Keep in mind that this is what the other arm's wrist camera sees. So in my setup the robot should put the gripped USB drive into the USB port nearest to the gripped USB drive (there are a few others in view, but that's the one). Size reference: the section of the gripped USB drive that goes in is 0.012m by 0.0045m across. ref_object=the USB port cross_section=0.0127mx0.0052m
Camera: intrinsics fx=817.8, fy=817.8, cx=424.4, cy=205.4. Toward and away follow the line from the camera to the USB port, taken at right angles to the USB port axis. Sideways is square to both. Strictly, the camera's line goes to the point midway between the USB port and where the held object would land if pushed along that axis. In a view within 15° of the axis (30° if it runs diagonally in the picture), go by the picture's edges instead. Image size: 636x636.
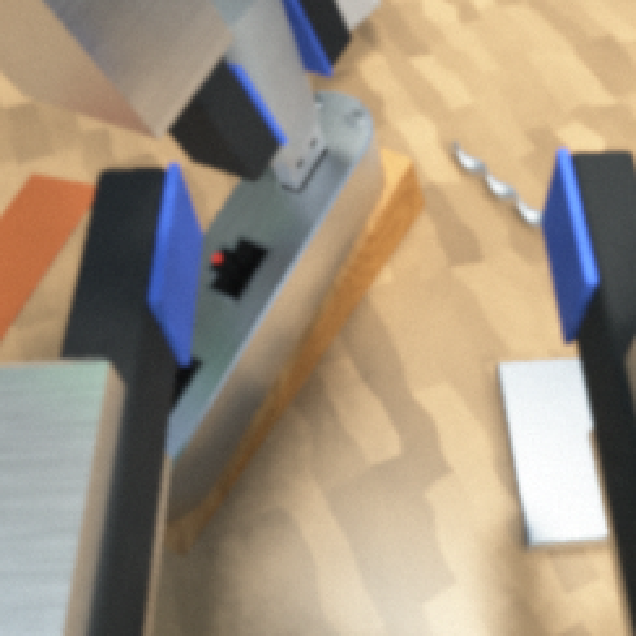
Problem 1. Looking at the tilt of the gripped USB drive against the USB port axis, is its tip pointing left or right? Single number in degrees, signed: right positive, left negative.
0
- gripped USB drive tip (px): (303, 164)
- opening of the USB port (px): (304, 166)
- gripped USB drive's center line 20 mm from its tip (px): (280, 108)
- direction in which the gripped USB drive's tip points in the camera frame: [0.08, 0.48, 0.88]
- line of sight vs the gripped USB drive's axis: 34 degrees
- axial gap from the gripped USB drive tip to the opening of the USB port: 2 mm
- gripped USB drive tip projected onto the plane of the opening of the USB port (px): (304, 167)
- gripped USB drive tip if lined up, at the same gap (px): (303, 163)
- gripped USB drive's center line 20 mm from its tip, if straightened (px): (280, 108)
